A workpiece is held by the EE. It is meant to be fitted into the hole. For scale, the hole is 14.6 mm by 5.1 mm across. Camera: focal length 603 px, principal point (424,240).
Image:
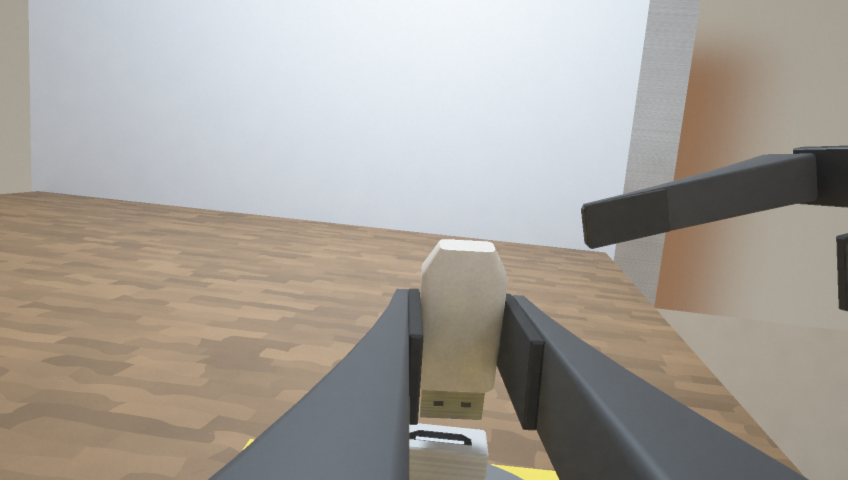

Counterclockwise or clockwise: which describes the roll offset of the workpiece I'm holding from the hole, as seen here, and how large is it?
Counterclockwise, 4°.
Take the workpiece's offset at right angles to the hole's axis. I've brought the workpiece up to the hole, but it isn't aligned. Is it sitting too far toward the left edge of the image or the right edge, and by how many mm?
The right edge, 1.7 mm
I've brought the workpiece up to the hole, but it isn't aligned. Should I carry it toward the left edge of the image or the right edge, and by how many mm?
The left edge, 1.7 mm
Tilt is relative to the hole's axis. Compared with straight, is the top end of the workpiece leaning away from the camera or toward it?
Toward
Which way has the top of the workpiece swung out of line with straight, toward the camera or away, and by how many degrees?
Toward the camera, 14°
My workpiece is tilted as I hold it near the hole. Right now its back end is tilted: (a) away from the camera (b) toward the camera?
b
